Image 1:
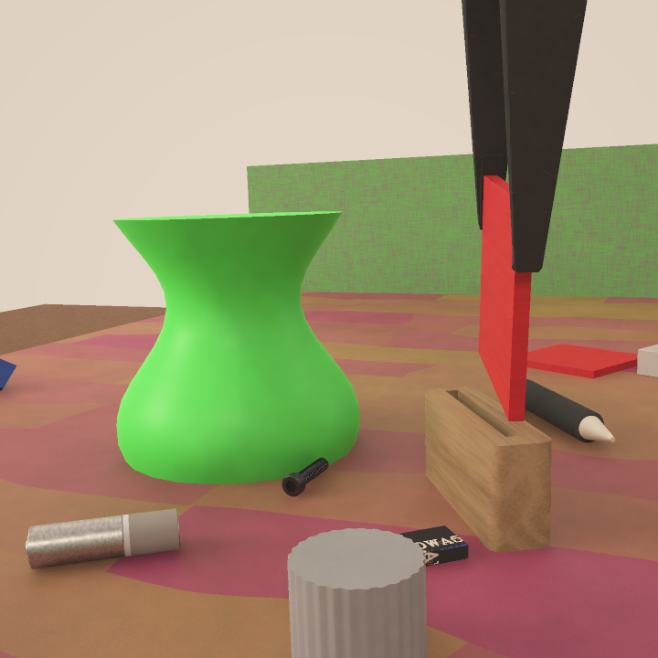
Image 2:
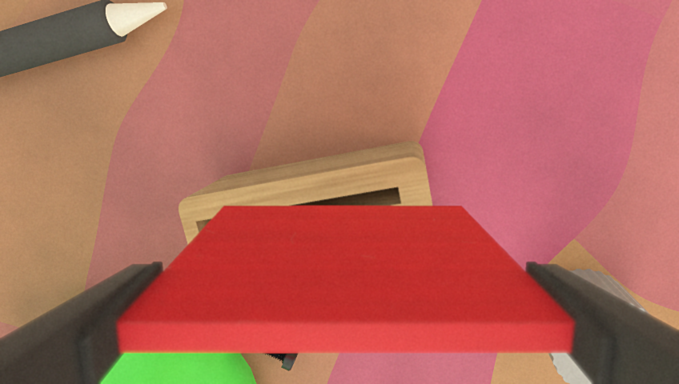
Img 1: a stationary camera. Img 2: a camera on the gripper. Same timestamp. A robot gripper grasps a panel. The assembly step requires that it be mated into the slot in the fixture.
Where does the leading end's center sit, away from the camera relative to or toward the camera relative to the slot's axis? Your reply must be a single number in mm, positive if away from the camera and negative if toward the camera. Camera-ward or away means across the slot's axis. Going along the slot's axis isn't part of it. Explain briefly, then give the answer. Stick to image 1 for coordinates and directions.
Image 1: leading end at (498, 383), slot at (479, 410)
Image 2: leading end at (342, 213), slot at (295, 212)
Let g be the gap along the axis, d the offset away from image 1's camera, and s the offset to the right in image 1
s ≈ 7.2 mm
In image 1 it looks 10.2 mm out along the axis: 0.96 g + 0.26 d = 10.2
In image 2 it looks 10.9 mm across the axis (right is positive): -0.86 d - 0.5 s = 10.9
Solving: g = 15.2 mm, d = -16.9 mm
Answer: -16.9
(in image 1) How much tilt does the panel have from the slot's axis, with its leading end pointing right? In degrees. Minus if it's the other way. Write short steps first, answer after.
Leading end at (498, 383)
50 mm back along its center line: (504, 248)
If it were straight, that would be at (498, 245)
The difference has a component of 4.8 px right
At about 2.92 px/mm, that's 4.8 / 2.92 = 1.6 mm
Its back end leans asin(1.6 / 50) = 2° that way, so its leading end points left
Answer: -2
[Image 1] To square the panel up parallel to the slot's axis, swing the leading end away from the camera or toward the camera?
Toward
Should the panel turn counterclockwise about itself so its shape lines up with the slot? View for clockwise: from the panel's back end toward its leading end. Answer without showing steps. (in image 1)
Yes
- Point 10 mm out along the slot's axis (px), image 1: (479, 385)
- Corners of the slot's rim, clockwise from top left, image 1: (445, 390), (457, 390), (521, 435), (505, 436)
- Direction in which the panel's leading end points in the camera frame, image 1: [0.03, 0.96, 0.29]
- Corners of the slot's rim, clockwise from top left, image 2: (195, 221), (398, 186), (401, 203), (200, 236)
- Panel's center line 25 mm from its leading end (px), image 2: (343, 241)
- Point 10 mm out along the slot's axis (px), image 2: (287, 221)
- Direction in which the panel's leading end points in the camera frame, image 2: [0.00, -0.22, 0.98]
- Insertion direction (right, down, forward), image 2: [0.14, -0.23, 0.96]
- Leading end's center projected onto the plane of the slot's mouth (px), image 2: (348, 200)
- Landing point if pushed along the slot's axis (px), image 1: (498, 423)
